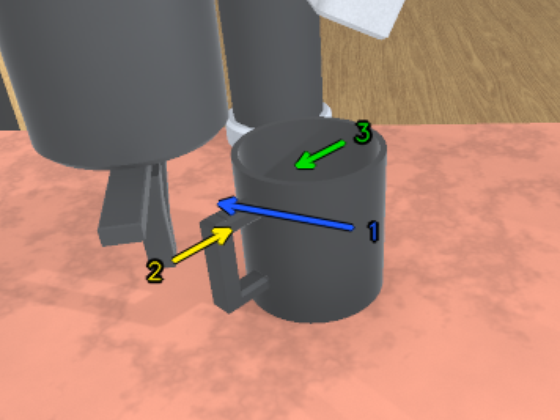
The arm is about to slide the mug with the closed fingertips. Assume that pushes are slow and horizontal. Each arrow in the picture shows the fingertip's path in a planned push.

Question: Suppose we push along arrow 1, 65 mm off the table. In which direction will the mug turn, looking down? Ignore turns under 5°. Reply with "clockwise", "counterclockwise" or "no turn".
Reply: clockwise

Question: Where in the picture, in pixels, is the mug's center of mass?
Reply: (304, 231)

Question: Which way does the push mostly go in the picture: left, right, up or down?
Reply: left

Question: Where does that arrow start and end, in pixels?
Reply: From (351, 227) to (220, 203)
